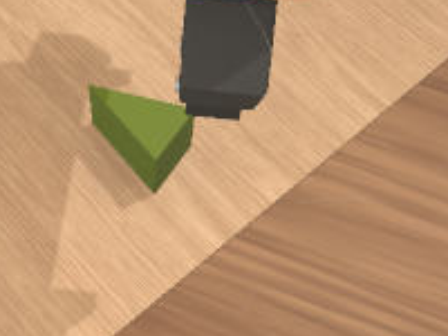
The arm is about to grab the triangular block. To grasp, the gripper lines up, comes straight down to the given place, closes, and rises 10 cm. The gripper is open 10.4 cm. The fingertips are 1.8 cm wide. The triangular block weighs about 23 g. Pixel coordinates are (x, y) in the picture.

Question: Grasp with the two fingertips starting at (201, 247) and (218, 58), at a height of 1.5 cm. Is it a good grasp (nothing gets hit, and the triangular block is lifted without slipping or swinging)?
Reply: No
